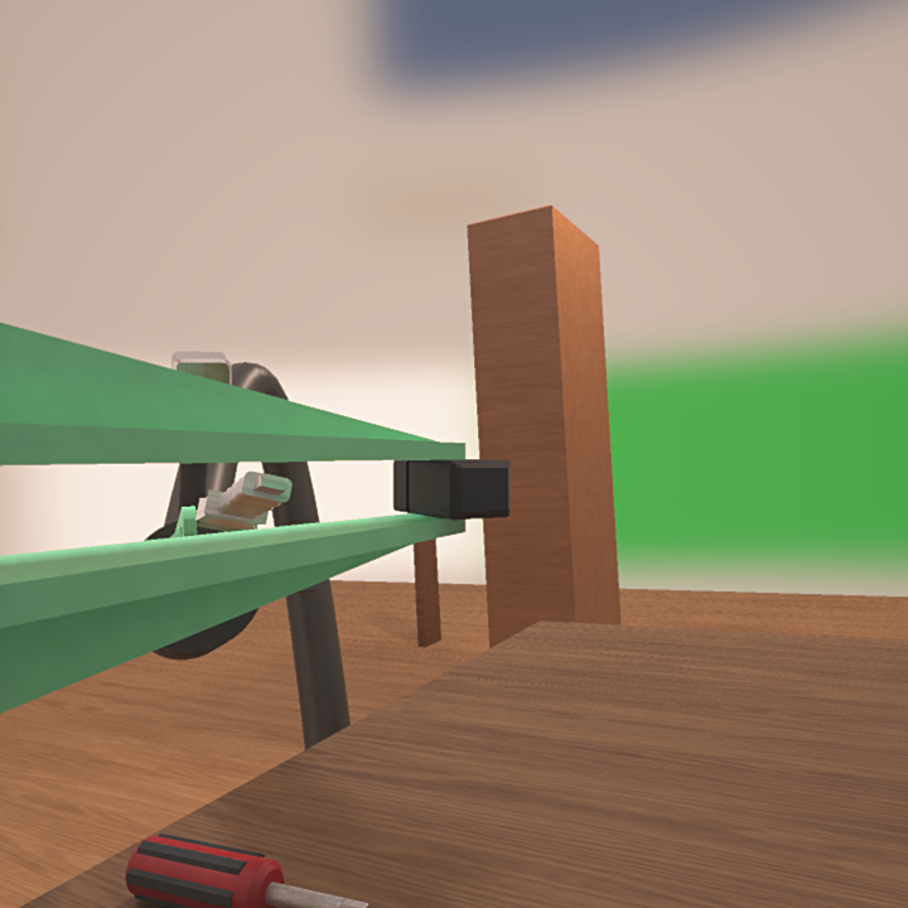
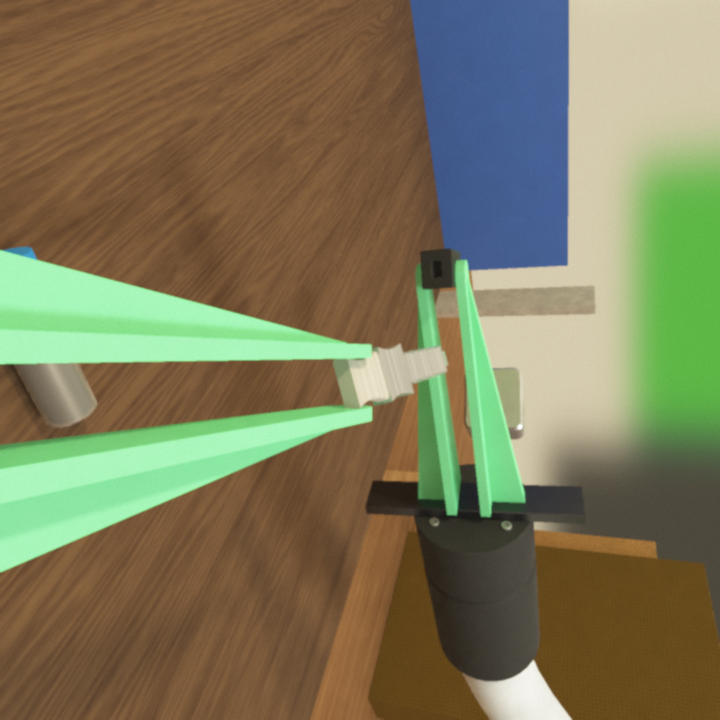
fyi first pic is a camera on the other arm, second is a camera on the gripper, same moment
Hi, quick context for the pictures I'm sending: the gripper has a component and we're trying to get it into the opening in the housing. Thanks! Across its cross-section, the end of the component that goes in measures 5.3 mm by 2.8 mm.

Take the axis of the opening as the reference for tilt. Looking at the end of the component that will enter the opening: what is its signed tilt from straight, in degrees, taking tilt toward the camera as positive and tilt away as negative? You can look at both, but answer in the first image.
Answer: 4°

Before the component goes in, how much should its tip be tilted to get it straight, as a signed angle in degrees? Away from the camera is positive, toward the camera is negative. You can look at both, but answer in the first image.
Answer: +4°

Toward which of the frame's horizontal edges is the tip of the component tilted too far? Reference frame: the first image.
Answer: Toward the top edge

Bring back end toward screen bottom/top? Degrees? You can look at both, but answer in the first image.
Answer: Toward screen top, 11°

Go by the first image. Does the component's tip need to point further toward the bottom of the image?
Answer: Yes

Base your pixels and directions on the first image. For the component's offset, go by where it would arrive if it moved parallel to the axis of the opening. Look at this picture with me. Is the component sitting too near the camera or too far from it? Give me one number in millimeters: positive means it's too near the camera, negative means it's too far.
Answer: +32.0 mm

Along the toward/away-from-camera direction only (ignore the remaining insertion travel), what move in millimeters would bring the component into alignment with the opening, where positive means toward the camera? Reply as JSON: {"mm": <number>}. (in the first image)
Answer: {"mm": -32.0}
